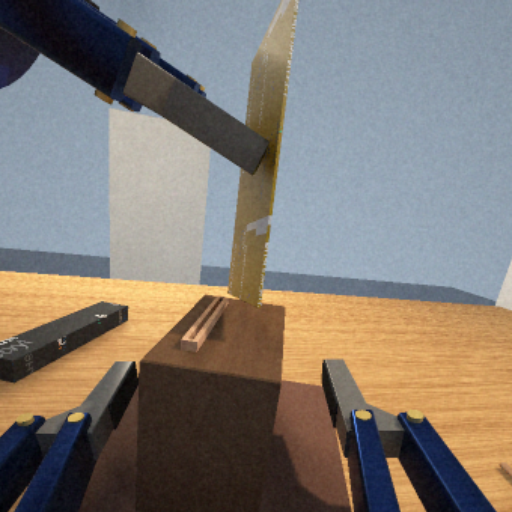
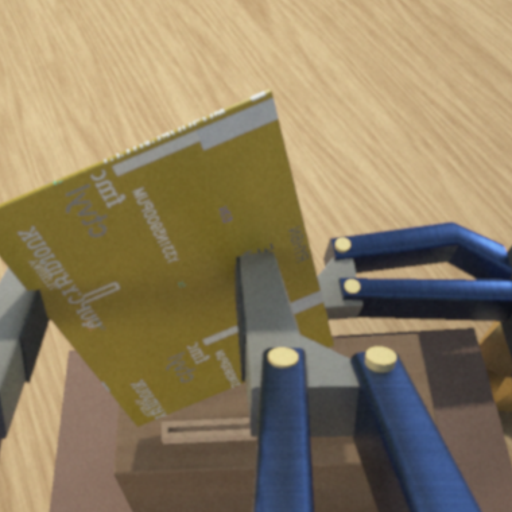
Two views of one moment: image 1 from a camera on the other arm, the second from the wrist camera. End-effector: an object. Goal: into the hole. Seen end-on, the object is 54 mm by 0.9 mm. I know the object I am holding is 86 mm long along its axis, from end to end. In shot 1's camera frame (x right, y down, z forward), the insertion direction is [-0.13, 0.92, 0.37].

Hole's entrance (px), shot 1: (209, 314)
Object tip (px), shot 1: (241, 299)
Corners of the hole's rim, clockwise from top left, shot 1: (220, 297), (223, 298), (194, 338), (188, 337)
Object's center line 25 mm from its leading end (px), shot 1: (249, 226)
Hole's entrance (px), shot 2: (276, 424)
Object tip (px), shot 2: (235, 385)
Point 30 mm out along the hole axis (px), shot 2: (272, 364)
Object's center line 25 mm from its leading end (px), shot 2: (211, 337)
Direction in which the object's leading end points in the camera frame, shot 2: [0.26, 0.58, 0.77]
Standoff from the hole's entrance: 4.4 mm
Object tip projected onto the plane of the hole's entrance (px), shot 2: (236, 393)
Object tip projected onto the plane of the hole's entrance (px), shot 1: (239, 311)

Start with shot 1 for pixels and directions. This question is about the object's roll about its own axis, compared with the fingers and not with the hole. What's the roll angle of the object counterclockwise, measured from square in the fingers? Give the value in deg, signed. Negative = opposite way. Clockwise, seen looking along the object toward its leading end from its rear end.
17

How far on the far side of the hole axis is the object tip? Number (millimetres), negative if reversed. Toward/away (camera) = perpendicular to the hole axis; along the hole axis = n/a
8.3

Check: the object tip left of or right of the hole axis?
Right

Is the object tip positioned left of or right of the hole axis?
Right

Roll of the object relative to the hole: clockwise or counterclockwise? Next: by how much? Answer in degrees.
17 degrees counterclockwise

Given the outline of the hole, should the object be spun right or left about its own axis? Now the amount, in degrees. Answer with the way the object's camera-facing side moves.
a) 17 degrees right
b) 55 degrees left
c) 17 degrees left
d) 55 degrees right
c

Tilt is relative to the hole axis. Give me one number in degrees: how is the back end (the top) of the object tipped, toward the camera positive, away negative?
-9°

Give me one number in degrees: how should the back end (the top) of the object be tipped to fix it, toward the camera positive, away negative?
+9°
